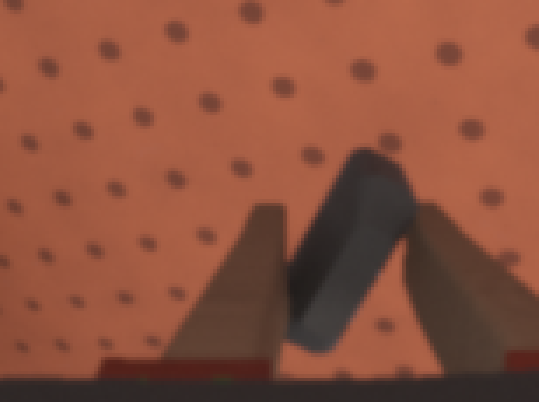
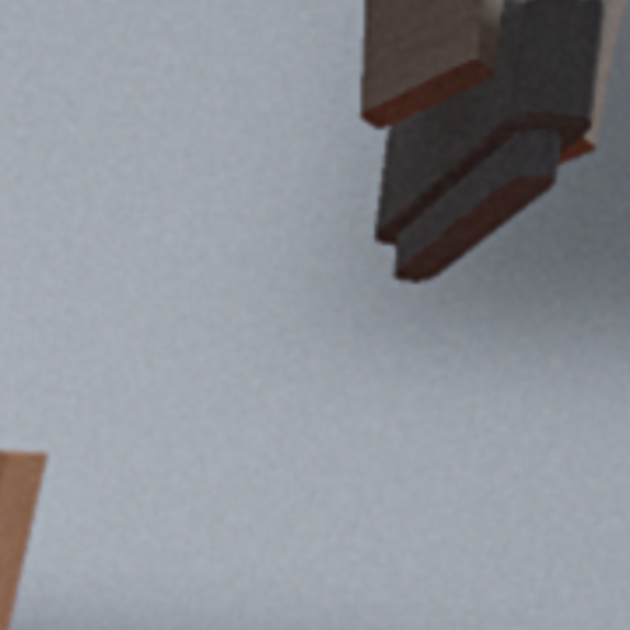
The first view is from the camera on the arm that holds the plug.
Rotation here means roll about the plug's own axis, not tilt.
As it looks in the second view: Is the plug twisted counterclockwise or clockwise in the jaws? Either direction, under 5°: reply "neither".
counterclockwise

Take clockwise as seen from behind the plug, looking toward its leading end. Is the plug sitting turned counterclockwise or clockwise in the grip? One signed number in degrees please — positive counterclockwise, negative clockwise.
-28

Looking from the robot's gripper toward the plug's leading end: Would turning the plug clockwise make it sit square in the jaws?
no

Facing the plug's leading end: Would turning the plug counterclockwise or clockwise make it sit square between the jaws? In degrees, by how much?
clockwise, 28°
